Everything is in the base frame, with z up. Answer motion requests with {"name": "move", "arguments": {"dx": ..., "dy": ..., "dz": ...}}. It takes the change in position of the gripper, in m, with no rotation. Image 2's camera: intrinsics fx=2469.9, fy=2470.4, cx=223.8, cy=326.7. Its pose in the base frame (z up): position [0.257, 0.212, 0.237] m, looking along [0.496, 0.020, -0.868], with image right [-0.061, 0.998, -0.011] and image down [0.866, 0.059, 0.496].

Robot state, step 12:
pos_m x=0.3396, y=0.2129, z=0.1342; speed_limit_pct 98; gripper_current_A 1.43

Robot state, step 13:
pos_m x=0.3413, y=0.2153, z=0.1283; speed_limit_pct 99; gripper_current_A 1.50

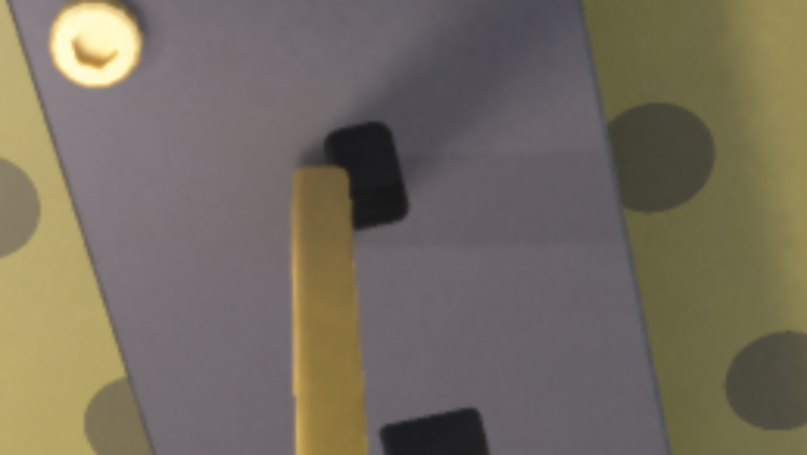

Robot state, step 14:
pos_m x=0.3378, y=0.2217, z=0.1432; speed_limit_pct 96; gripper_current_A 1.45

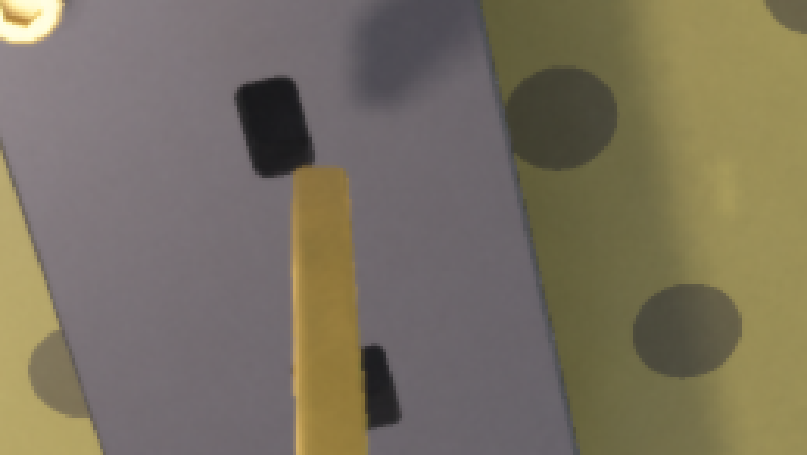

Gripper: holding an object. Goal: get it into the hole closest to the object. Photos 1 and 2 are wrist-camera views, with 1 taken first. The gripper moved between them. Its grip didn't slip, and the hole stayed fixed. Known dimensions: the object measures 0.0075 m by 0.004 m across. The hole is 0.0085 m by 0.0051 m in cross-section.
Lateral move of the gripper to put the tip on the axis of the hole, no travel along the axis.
{"name": "move", "arguments": {"dx": 0.0009, "dy": -0.0031, "dz": 0.0000}}
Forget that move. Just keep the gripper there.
{"name": "move", "arguments": {"dx": 0.0000, "dy": 0.0000, "dz": 0.0000}}
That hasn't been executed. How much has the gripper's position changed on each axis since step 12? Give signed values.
x=-0.0018, y=0.0088, z=0.0090
